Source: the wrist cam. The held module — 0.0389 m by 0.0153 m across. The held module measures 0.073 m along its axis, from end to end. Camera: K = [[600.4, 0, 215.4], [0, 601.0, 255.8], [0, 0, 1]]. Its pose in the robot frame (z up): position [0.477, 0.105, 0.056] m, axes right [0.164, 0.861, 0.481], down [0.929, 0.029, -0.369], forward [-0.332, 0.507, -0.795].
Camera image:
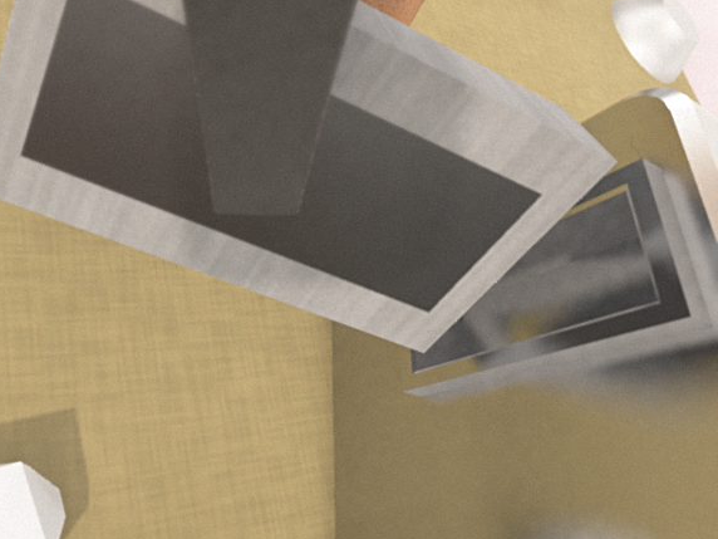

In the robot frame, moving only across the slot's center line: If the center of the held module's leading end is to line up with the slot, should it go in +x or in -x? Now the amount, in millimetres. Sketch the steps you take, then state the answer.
Move down in the image ≈ 6.8 mm, along [0.74, -0.21, -0.64]
Move away from the camera ≈ -1.4 mm, along [-0.61, 0.17, -0.77]
x: 6.8 × 0.74 + -1.4 × -0.61 = 5.9 mm
Answer: +x, 5.9 mm
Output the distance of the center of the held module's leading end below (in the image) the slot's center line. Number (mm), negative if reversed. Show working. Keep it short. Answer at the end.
Tip at (490, 237), slot at (505, 291)
Gap along the axis ≈ 6.1 mm
Pushed straight in, it lands at (517, 249)
Its miss has a component of 43.9 px up in the image
Scale that way ≈ 6.48 px/mm
Offset = 43.9 / 6.48 = 6.8 mm
Answer: -6.8
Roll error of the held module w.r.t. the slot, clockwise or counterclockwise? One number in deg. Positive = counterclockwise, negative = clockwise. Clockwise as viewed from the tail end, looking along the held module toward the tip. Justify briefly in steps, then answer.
Across its tip, its midline runs from (413, 319) to (589, 133)
Matched to the slot, that would run from (408, 284) to (608, 171)
So it's rolled about 23° counterclockwise
Answer: 23
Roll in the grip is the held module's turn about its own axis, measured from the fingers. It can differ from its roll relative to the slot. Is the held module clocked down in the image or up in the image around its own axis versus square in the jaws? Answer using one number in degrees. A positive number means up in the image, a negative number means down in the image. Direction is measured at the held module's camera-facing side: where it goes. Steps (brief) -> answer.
Across its tip, its midline runs from (413, 319) to (589, 133)
Square in the fingers, that would run from (413, 319) to (589, 133)
So it's rolled about 0°
Answer: 0
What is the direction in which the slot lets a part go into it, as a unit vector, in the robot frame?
[0.27, 0.96, 0.00]
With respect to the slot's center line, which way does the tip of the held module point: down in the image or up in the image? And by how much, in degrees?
down, 1°
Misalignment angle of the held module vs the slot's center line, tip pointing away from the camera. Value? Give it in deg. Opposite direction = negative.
-9
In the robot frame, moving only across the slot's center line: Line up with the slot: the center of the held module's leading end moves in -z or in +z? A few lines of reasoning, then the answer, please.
Move down in the image ≈ 6.8 mm, along [0.74, -0.21, -0.64]
Move away from the camera ≈ -1.4 mm, along [-0.61, 0.17, -0.77]
z: 6.8 × -0.64 + -1.4 × -0.77 = -3.3 mm
Answer: -z
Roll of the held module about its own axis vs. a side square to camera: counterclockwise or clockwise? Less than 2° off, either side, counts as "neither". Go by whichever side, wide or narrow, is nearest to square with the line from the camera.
clockwise
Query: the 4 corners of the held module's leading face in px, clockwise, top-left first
(564, 108), (618, 162), (424, 353), (402, 289)
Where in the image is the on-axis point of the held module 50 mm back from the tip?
(190, 106)
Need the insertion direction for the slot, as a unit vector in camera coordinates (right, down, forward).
[0.87, 0.28, 0.40]
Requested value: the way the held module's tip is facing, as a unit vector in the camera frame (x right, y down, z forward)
[0.91, 0.34, 0.26]
